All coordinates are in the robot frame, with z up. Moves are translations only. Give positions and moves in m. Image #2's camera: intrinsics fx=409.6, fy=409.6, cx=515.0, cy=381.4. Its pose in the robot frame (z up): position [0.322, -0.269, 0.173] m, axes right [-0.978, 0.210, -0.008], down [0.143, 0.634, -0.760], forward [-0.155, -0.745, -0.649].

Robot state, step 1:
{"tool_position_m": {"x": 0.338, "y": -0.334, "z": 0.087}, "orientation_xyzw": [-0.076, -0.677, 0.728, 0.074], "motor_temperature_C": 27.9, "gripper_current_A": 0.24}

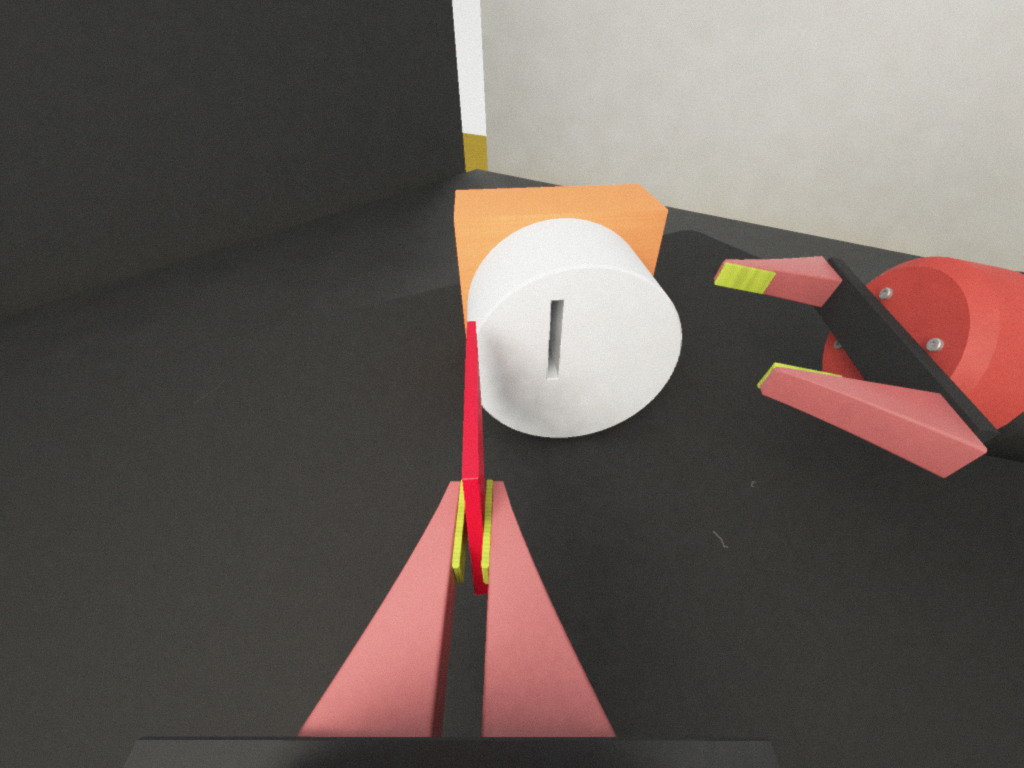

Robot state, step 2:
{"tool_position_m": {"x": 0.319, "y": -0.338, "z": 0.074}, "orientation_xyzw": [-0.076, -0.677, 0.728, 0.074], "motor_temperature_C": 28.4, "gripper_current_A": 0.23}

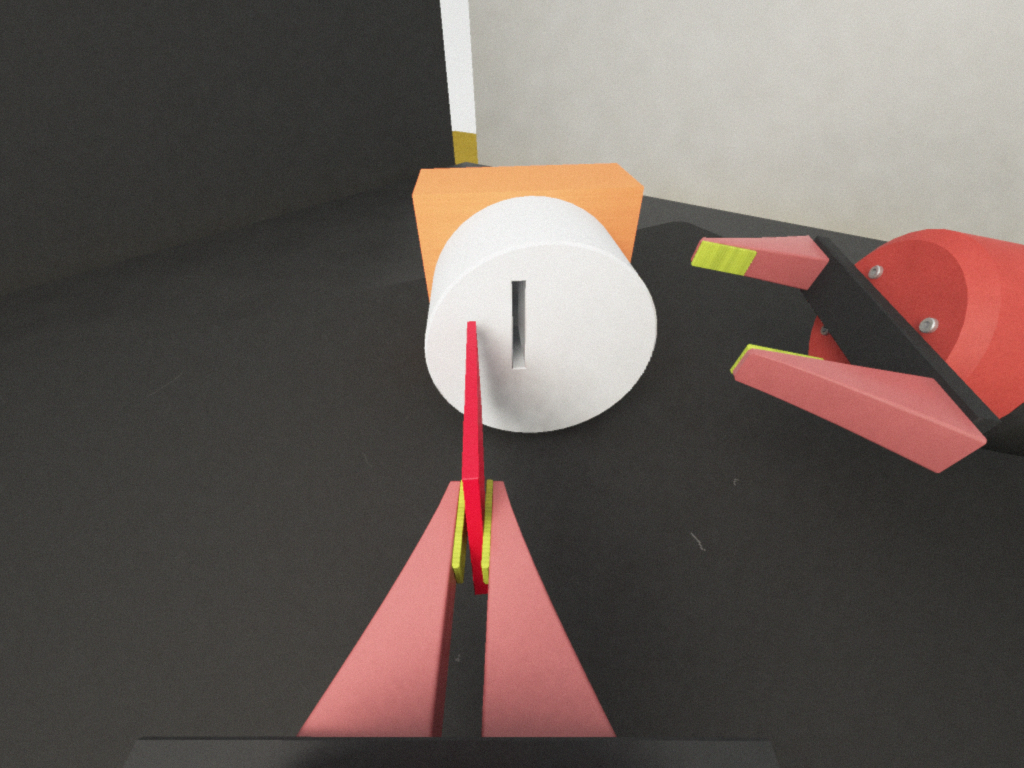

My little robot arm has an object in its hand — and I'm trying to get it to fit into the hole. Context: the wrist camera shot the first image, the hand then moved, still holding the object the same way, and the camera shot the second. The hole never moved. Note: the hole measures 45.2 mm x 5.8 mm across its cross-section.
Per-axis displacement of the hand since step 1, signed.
{"x": -0.019, "y": -0.004, "z": -0.013}
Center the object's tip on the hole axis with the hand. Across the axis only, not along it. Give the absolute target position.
{"x": 0.299, "y": -0.335, "z": 0.087}
